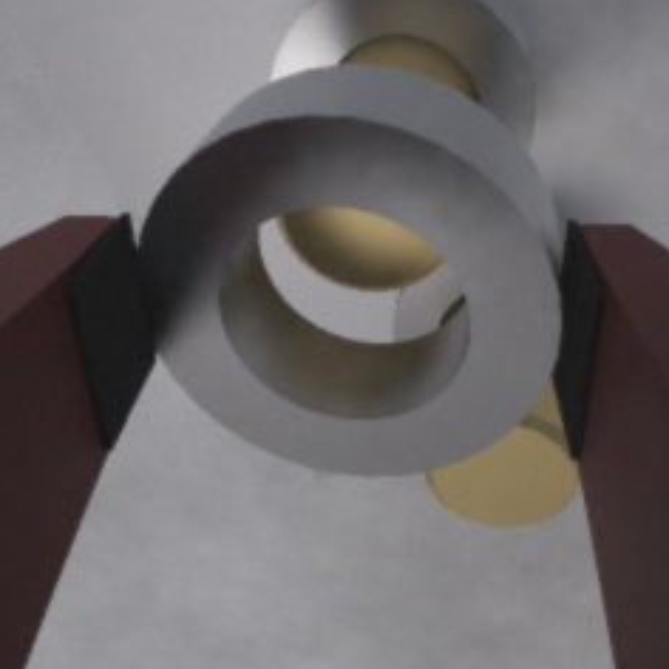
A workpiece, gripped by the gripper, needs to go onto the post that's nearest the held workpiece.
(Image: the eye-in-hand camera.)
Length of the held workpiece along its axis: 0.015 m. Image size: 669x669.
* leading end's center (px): (368, 252)
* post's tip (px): (364, 215)
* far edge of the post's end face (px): (341, 282)
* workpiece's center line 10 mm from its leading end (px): (351, 298)
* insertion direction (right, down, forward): [0.12, -0.55, 0.82]
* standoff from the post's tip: 9.5 mm
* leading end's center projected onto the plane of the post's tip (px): (380, 216)
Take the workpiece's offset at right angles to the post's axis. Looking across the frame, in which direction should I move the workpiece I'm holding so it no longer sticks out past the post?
To the left.
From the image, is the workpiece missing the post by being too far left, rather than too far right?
No
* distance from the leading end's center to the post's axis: 2.0 mm
